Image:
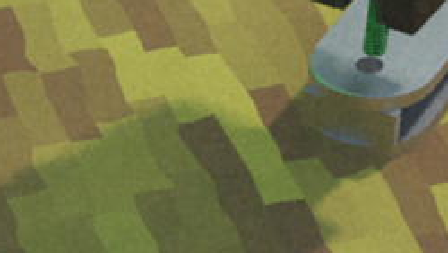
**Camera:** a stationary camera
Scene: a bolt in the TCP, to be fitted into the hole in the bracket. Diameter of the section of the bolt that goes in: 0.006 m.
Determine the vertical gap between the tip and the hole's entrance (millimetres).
5
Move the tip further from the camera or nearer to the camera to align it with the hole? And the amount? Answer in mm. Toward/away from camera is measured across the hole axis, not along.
1 mm further
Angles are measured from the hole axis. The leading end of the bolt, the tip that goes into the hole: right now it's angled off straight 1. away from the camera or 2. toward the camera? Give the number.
2
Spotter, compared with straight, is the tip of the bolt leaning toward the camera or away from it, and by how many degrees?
Toward the camera, 8.1°
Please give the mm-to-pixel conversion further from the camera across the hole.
2.2
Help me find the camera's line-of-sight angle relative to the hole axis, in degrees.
55.9
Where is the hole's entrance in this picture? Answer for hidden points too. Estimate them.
(369, 64)
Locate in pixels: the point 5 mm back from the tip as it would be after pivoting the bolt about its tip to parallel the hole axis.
(375, 35)
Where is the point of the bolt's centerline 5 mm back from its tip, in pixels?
(376, 33)
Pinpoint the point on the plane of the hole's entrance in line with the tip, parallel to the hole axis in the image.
(372, 67)
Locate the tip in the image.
(373, 52)
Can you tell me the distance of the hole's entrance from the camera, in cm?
55.1 cm
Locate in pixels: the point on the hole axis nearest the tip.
(370, 49)
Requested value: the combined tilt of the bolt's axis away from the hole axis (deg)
8.5
